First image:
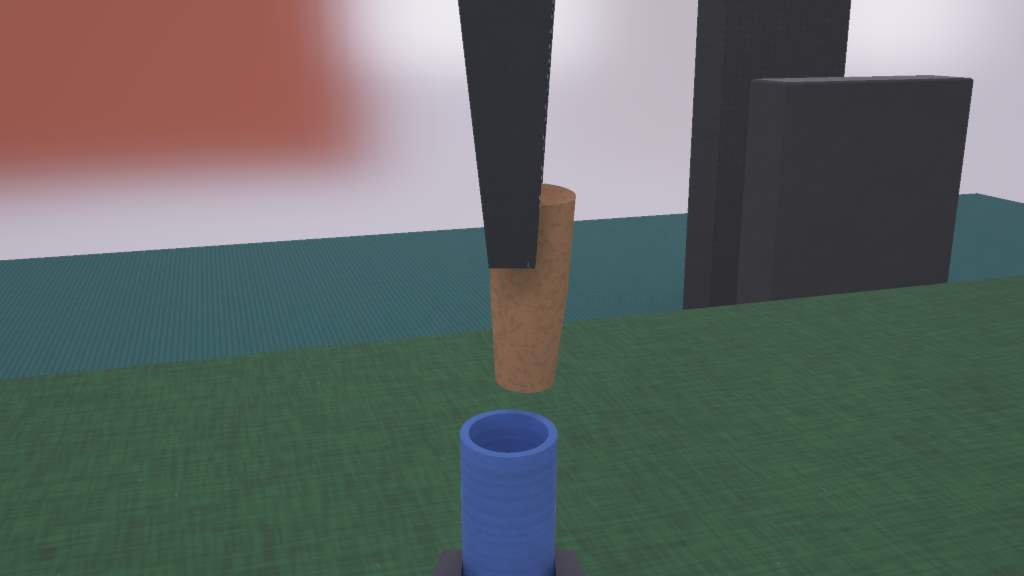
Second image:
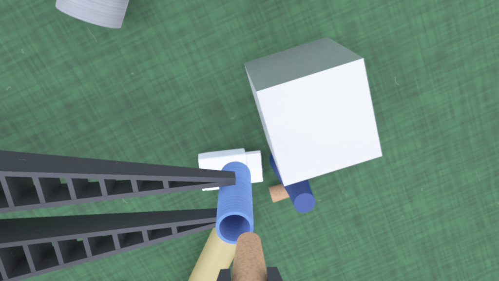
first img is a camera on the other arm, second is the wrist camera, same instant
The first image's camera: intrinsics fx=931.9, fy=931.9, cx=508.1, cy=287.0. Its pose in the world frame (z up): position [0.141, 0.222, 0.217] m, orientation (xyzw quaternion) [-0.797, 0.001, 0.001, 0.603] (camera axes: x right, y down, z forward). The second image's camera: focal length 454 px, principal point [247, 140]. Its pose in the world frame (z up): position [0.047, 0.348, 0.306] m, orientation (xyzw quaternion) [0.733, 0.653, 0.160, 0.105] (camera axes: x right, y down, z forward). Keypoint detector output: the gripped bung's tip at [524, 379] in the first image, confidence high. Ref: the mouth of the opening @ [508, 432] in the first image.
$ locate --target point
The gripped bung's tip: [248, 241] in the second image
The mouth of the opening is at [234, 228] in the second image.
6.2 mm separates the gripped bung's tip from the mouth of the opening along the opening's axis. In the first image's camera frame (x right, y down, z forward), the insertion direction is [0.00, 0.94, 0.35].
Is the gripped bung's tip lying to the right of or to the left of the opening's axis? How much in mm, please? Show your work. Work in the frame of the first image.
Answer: Leading end at [524, 379], opening at [508, 432]
Gap along the axis ≈ 6.2 mm
Pushed straight in, it lands at [524, 416]
Its miss has a component of 15.8 px to the right
Scale that way ≈ 6.69 px/mm
Offset = 15.8 / 6.69 = 2.4 mm
Answer: Right, 2.4 mm
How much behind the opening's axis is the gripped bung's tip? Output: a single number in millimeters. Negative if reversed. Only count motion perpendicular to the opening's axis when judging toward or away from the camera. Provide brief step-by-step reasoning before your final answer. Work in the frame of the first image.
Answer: The first image: leading end at [524, 379], opening at [508, 432]
The second image: leading end at [248, 241], opening at [234, 228]
Let g be the gap along the axis, d the offset away from the first image's camera, and s the offset to the right in the first image
s ≈ 2.4 mm
In the first image it looks 7.8 mm out along the axis: 0.87 g + 0.49 d = 7.8
In the second image it looks 5.2 mm across the axis (right is positive): 0.99 d + 0.11 s = 5.2
Solving: g = 6.2 mm, d = 5.0 mm
Answer: +5.0
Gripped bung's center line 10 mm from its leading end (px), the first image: [527, 317]
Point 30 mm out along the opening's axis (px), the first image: [508, 236]
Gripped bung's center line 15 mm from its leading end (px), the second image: [249, 269]
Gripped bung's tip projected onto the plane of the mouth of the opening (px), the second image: [248, 232]
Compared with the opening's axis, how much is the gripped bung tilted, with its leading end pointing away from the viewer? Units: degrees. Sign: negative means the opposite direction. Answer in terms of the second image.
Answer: -2
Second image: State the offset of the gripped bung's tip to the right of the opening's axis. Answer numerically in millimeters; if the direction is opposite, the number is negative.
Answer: +5.2
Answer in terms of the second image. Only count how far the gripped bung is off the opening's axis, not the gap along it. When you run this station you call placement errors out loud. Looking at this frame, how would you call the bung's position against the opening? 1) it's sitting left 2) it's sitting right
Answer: 2
